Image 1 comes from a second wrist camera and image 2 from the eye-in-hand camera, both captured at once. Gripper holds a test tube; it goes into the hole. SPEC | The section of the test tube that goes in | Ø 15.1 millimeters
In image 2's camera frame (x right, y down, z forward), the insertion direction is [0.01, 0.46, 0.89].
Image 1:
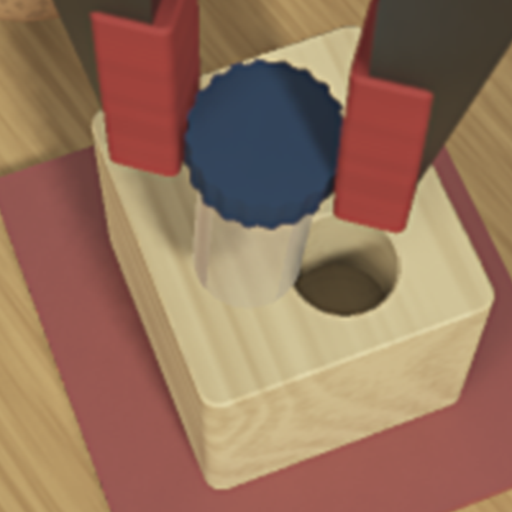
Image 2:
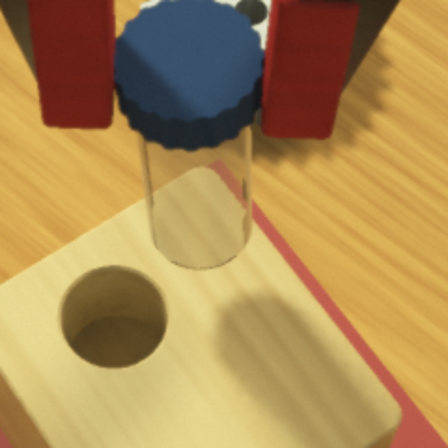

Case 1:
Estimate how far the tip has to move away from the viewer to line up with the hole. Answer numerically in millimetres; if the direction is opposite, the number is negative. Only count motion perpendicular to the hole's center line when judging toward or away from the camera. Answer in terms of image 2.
-9

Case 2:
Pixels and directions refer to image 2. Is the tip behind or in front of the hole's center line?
Behind

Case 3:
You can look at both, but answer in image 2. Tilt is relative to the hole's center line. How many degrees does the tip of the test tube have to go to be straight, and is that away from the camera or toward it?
3°, away from the camera

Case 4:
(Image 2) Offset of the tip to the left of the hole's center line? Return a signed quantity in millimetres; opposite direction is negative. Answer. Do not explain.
-13

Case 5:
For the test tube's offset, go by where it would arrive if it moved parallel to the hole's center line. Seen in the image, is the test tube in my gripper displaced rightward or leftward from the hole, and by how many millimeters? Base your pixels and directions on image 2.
Rightward, 13 mm

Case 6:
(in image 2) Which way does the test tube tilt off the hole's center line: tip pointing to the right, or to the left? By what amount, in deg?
4° right
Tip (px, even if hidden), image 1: (246, 258)
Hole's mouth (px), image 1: (343, 263)
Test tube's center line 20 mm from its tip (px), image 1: (255, 206)
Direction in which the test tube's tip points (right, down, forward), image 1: [-0.03, 0.34, 0.94]
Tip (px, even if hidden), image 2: (200, 227)
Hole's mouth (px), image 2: (114, 317)
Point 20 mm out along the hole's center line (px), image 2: (111, 262)
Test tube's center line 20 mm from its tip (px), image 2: (195, 155)
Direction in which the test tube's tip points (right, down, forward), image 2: [0.08, 0.51, 0.86]
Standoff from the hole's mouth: 14 mm
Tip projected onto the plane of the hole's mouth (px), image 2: (198, 266)
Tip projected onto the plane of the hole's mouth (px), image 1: (246, 296)

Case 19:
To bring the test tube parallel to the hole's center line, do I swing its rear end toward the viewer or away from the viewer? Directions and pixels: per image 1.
Away
